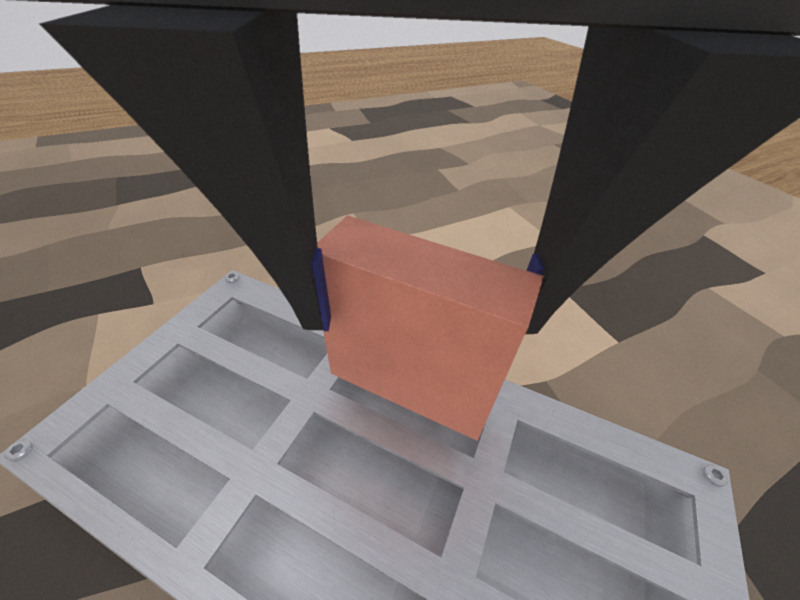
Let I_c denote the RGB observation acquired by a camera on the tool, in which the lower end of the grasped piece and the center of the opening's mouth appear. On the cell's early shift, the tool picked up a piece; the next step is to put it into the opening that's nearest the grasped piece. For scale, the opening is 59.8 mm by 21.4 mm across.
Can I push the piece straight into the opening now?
Yes. It's lined up and straight, so guide it straight in.

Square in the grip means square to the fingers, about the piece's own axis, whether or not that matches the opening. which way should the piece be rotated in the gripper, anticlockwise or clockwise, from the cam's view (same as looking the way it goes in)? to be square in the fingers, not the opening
anticlockwise

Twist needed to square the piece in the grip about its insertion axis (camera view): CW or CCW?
CCW

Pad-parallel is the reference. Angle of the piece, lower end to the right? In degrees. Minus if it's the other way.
0
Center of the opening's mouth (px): [409, 398]
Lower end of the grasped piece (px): [410, 384]
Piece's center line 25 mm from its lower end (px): [415, 342]
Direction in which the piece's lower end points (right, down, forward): [-0.04, 0.70, 0.71]
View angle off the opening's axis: 29 degrees
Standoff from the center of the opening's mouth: 10.5 mm
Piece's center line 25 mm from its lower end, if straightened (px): [415, 342]
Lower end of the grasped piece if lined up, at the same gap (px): [410, 384]
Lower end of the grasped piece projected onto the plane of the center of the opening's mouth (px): [409, 398]
